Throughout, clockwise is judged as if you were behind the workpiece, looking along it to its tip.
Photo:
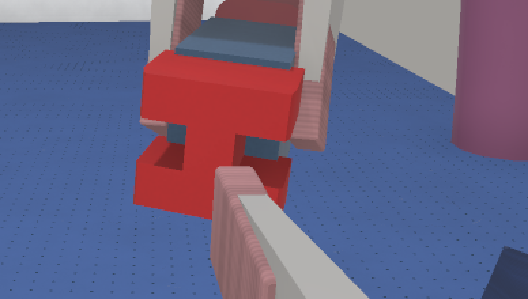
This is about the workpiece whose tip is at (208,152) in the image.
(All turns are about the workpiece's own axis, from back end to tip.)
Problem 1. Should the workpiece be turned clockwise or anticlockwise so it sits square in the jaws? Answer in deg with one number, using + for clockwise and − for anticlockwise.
6

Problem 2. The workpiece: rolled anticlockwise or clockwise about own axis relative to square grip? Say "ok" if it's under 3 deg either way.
anticlockwise
